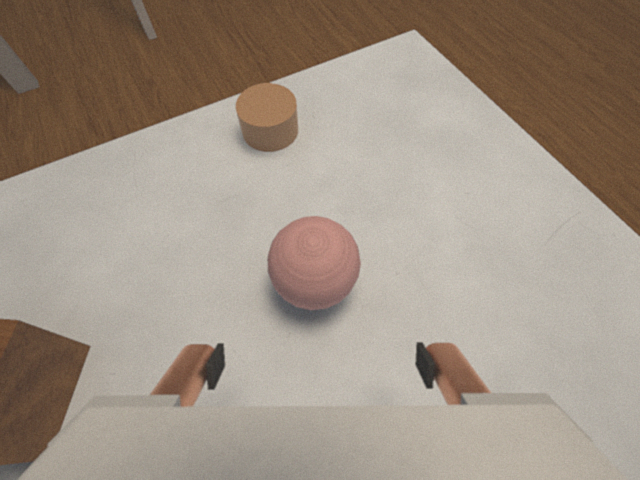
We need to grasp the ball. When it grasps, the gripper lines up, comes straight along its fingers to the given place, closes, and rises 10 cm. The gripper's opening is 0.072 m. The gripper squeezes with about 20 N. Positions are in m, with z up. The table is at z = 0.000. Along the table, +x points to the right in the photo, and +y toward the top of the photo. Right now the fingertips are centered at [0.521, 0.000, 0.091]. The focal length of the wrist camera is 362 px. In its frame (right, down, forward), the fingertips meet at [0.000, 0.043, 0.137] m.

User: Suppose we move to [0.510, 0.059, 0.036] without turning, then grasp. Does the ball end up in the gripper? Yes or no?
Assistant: Yes

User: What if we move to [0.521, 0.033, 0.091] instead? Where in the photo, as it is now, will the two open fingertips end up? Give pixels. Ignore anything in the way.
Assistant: [234, 273] and [405, 272]

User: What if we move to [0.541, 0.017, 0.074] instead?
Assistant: [282, 321] and [446, 320]
